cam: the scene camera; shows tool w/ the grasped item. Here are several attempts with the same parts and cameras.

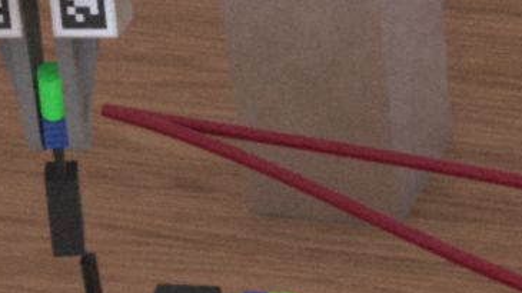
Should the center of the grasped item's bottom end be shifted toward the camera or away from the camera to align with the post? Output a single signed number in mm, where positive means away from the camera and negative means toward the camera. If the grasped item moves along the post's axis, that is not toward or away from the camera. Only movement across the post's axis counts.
-2.2
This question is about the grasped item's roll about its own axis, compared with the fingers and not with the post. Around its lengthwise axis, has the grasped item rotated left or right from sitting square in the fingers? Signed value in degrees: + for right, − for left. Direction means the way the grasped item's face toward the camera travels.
13.6
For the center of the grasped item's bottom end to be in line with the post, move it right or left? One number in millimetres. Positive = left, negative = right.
-4.4
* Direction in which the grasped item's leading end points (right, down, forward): [0.01, 0.80, 0.60]

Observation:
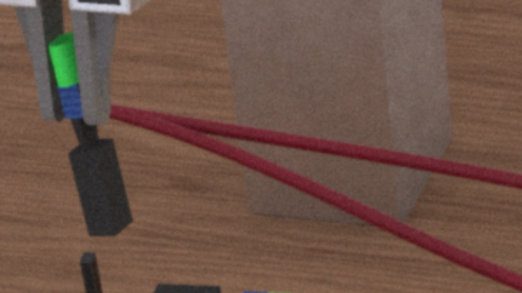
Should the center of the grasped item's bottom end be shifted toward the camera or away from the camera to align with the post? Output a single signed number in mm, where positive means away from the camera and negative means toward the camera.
3.4
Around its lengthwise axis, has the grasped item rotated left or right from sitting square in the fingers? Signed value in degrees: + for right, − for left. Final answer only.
-4.7
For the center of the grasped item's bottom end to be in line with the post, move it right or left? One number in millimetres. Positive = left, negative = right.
7.7
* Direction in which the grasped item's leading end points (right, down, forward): [0.18, 0.89, 0.43]
